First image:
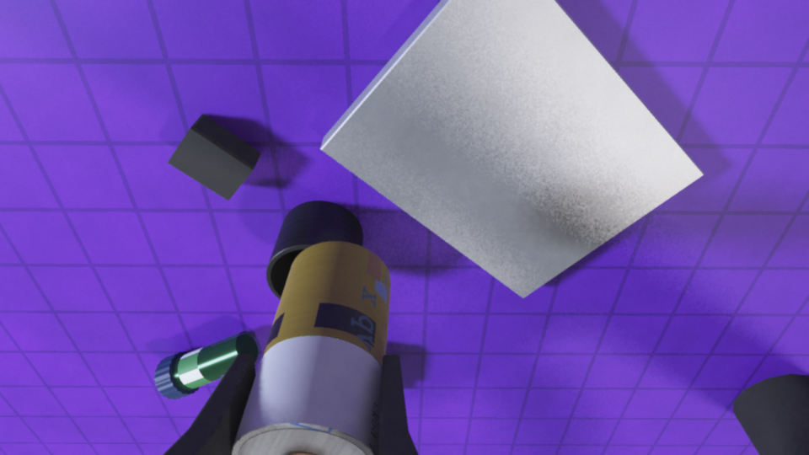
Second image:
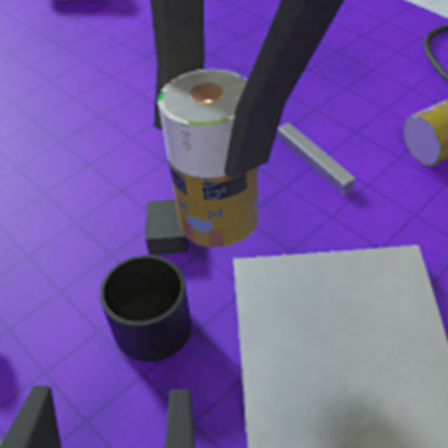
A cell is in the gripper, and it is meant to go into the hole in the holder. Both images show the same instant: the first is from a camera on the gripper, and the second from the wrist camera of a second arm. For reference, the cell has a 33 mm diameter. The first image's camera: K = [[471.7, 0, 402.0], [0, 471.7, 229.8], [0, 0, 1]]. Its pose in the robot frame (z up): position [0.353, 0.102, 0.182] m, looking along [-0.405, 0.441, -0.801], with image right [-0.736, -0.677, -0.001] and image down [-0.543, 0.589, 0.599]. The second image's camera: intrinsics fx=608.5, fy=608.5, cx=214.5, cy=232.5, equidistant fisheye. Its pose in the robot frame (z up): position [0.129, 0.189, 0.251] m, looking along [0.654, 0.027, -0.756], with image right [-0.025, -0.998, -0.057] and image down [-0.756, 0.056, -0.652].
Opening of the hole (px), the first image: (312, 281)
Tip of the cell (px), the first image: (340, 279)
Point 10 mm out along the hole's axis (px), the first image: (308, 297)
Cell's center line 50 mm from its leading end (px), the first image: (314, 420)
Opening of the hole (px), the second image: (141, 288)
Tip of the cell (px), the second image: (219, 217)
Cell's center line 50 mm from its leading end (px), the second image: (209, 120)
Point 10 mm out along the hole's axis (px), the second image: (138, 274)
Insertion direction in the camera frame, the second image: [0.06, 0.65, 0.76]
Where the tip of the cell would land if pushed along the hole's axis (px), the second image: (222, 268)
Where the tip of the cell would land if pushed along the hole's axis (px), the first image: (350, 218)
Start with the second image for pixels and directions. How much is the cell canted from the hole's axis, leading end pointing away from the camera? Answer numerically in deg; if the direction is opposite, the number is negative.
-1.2
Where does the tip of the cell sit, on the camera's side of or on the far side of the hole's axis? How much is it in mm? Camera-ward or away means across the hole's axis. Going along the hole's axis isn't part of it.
Far side, 3.4 mm
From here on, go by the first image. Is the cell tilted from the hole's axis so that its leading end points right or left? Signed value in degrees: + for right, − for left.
1.4
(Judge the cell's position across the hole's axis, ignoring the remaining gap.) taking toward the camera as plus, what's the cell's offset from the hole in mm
+36.2 mm
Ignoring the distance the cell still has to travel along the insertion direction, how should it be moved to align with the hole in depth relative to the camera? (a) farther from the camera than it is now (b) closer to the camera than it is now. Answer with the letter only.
a
